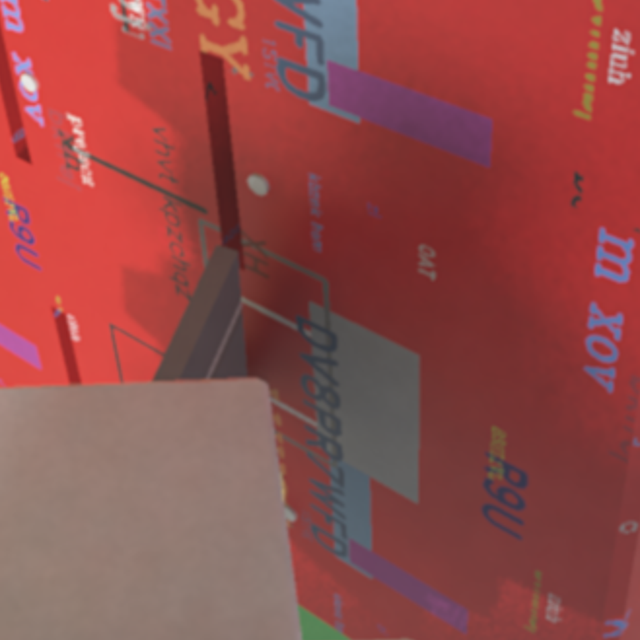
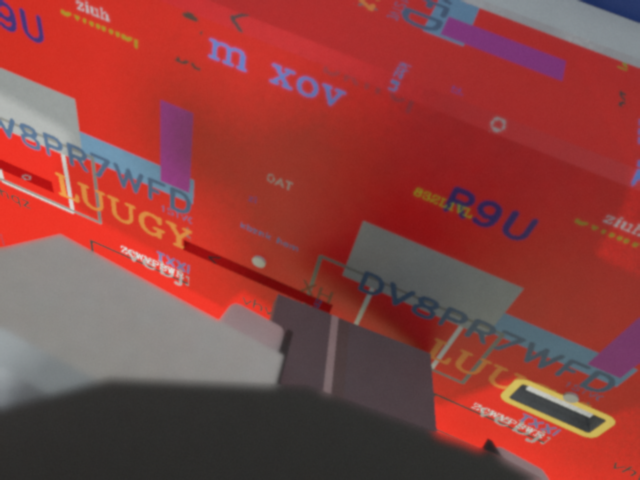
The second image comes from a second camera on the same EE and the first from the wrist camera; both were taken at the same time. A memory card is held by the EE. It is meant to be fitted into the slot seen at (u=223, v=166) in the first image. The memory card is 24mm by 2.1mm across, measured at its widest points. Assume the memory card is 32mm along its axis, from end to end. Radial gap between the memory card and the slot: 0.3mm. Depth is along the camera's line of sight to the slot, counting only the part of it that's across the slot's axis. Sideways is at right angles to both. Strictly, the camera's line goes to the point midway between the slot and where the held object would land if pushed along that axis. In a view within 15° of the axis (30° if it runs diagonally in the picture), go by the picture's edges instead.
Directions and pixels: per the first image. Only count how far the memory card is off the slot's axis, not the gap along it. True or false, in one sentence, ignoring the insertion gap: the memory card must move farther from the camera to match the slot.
False, it must not move farther from the camera.

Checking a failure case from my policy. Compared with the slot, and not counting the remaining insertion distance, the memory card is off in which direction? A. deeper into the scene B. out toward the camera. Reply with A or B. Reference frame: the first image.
A

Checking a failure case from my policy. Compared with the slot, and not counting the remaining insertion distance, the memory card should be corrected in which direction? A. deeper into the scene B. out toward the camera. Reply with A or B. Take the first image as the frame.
B

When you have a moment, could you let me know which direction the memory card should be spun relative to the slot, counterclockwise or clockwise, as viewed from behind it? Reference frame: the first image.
Counterclockwise

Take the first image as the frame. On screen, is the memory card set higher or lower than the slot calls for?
lower

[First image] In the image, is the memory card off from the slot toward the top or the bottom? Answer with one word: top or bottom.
bottom

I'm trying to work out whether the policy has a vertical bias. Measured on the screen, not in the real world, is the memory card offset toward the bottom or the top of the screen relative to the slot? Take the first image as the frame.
Bottom

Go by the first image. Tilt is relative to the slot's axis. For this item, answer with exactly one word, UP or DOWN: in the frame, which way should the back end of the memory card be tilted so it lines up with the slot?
UP
